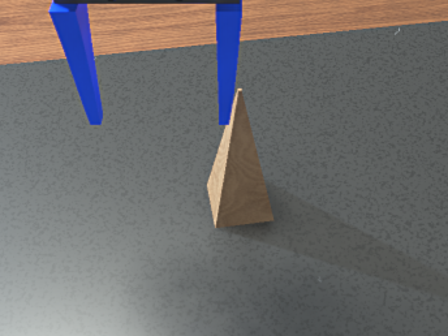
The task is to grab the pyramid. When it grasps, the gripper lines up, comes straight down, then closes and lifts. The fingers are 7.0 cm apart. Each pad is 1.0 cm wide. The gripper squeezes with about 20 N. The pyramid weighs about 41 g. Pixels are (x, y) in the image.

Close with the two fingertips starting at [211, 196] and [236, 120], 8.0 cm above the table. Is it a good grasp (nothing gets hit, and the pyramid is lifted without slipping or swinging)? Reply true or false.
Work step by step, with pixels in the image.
Way in: a finger hits the pyramid at [237, 89].
Answer: false
